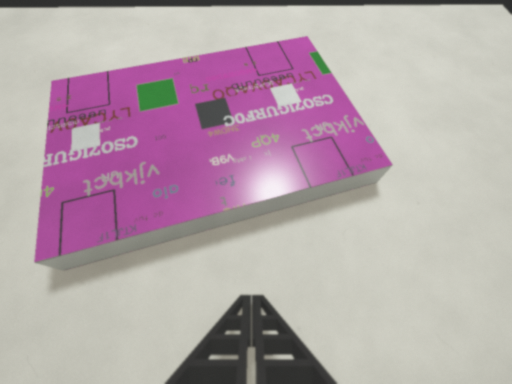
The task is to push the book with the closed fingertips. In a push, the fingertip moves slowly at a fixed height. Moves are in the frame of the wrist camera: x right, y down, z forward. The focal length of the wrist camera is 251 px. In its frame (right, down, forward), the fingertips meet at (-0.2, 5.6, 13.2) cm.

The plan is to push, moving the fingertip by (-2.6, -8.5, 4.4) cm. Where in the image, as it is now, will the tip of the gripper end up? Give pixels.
(215, 149)

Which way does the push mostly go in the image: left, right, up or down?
up

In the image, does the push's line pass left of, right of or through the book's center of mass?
Through it

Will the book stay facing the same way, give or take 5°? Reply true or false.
true

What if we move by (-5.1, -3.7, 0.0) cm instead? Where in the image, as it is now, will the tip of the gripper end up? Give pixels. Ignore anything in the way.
(155, 227)
